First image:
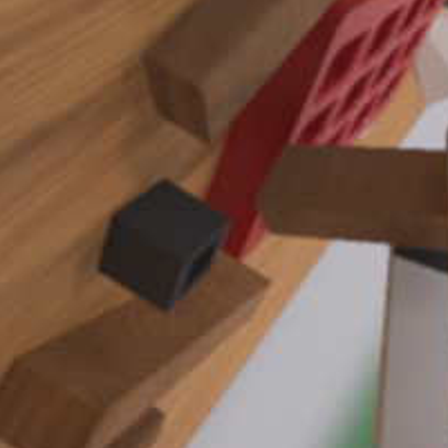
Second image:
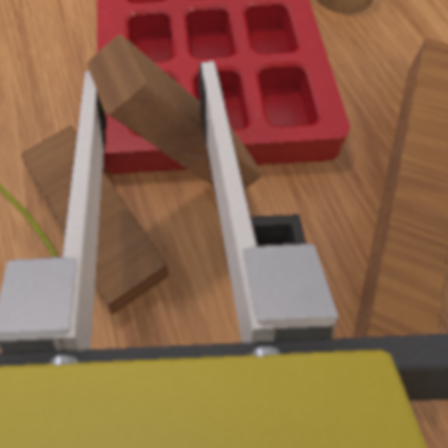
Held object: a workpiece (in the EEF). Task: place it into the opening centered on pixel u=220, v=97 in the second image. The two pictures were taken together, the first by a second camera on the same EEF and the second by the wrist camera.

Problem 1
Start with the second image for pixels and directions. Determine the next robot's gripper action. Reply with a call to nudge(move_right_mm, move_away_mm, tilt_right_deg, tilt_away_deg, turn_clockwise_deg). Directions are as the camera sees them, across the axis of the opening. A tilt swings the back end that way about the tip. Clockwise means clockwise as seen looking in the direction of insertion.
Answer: nudge(-6.7, 32.5, 31, 8, 20)

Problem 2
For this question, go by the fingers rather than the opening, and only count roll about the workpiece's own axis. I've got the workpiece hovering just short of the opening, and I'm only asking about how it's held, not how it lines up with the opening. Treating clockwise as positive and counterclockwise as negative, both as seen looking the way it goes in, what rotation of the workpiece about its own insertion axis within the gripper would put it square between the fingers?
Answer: 20°

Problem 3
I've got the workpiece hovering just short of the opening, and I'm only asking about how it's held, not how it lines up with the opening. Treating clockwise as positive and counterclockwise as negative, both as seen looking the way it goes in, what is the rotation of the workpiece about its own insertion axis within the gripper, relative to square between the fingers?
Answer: -20°
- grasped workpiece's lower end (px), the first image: (280, 188)
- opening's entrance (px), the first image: (312, 134)
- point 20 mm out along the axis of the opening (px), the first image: (364, 165)
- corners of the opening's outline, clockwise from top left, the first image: (302, 128), (341, 94), (321, 139), (281, 177)
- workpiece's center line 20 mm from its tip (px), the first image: (344, 192)
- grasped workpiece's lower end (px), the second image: (231, 162)
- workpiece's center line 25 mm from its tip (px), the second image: (196, 135)
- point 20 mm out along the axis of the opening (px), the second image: (223, 68)
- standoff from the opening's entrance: 6 mm
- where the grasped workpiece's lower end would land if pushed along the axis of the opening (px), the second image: (230, 170)
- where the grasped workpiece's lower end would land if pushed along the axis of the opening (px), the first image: (263, 178)

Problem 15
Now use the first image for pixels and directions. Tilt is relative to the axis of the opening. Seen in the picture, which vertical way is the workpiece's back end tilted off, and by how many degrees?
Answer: Up, 25°

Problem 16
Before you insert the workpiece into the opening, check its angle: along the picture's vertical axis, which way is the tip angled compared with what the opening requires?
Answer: Down
